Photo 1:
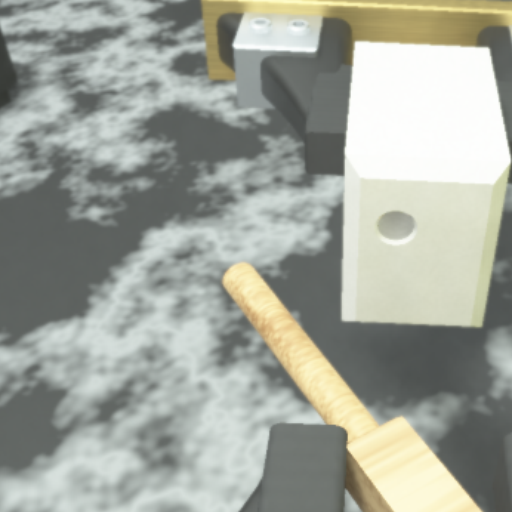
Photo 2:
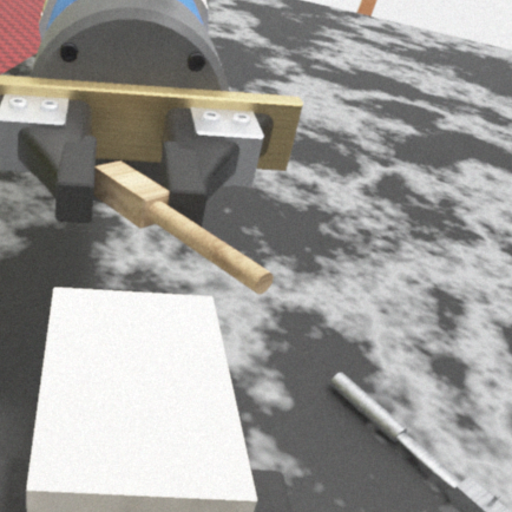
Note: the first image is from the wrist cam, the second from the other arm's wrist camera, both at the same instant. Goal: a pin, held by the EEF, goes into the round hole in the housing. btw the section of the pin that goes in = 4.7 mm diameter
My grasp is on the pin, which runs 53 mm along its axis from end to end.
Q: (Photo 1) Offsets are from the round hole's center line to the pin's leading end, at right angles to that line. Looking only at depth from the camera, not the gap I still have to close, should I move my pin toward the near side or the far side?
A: Toward the far side.

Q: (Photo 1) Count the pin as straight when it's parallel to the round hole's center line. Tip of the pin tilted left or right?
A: Left

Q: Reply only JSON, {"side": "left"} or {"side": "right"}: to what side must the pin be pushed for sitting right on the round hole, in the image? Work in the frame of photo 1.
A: {"side": "right"}

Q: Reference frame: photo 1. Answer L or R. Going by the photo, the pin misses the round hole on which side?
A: L
